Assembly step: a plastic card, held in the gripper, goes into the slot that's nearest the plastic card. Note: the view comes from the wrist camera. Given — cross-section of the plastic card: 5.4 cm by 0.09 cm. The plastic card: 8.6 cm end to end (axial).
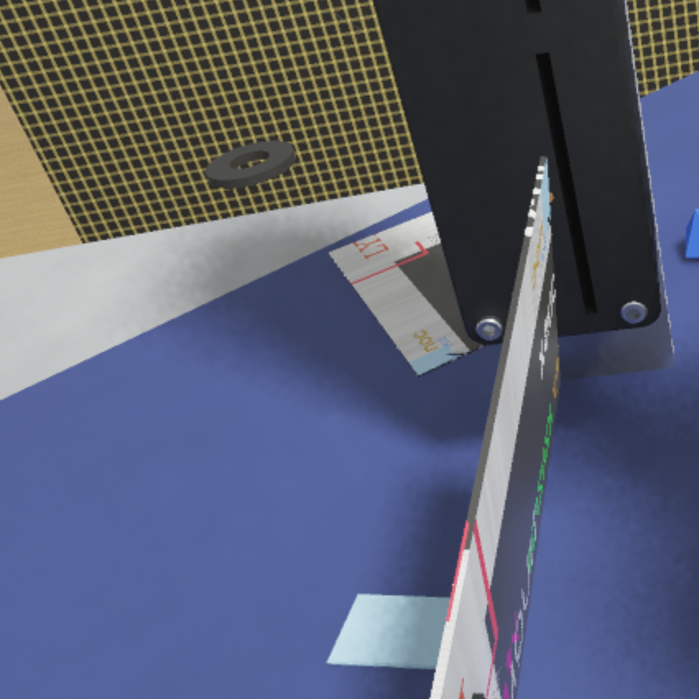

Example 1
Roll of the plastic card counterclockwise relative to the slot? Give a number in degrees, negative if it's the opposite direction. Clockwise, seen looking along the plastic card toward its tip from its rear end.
-9
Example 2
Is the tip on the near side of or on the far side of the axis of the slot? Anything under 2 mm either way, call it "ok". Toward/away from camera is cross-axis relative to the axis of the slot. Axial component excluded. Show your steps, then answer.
Tip at (551, 282), slot at (569, 194)
Gap along the axis ≈ 22.8 mm
Pushed straight in, it lands at (558, 215)
Its miss has a component of 21.8 px to the far side
Scale that way ≈ 4.63 px/mm
Offset = 21.8 / 4.63 = 4.7 mm
Answer: Far side
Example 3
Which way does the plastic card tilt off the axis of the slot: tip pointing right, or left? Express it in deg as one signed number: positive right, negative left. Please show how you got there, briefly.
Tip at (551, 282)
50 mm back along its center line: (506, 562)
If it were straight, that would be at (528, 512)
The difference has a component of 18.5 px left
At about 8.04 px/mm, that's 18.5 / 8.04 = 2.3 mm
Its rear end leans asin(2.3 / 50) = 3° that way, so its tip points right
Answer: 3
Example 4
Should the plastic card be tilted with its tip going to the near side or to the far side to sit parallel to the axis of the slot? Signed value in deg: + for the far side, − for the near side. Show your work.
Tip at (551, 282)
50 mm back along its center line: (506, 562)
If it were straight, that would be at (528, 512)
The difference has a component of 59.0 px to the far side
At about 5.48 px/mm, that's 59.0 / 5.48 = 10.8 mm
Its rear end leans asin(10.8 / 50) = 12° that way, so its tip points to the near side
Answer: 12
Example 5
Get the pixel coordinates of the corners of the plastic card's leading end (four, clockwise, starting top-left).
(541, 163), (547, 163), (560, 377), (555, 377)
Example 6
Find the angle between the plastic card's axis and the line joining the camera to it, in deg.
47
